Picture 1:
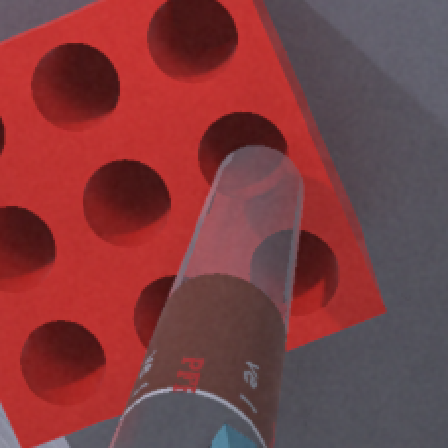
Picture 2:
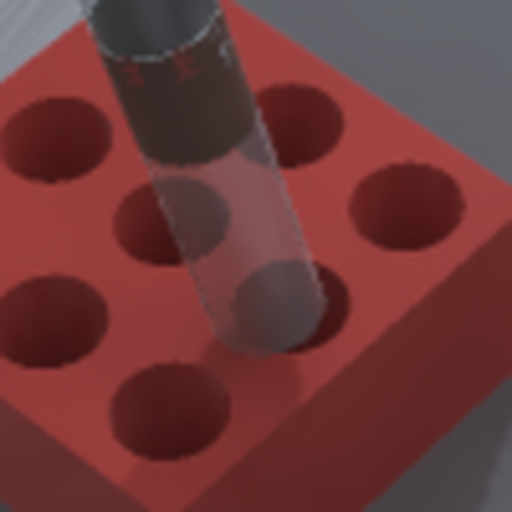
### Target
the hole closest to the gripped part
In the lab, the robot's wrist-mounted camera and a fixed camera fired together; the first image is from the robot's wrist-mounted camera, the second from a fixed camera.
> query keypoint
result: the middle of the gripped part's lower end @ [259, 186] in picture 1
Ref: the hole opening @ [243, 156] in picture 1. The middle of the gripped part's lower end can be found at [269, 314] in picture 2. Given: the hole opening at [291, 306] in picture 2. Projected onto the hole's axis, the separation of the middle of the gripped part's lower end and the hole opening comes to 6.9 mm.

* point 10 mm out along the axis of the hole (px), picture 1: [242, 167]
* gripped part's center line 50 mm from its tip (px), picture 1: [234, 286]
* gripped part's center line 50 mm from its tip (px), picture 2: [214, 172]
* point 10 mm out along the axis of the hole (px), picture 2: [287, 280]
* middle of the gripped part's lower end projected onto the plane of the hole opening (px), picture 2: [272, 331]
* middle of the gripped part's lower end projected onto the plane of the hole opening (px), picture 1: [259, 178]
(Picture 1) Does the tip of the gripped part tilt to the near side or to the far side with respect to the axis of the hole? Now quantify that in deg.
near side, 6 degrees
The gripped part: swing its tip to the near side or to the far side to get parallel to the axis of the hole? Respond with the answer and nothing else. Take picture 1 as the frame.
far side
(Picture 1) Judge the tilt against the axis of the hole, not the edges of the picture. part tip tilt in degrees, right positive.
6
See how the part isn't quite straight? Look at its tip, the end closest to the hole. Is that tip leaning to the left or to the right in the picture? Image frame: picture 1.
Right
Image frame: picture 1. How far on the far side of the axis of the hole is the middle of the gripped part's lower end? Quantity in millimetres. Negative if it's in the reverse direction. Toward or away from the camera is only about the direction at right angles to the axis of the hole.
7.0
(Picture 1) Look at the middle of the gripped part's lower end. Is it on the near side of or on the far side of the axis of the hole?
far side
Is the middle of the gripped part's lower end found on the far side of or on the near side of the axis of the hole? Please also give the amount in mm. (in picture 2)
near side, 7.0 mm
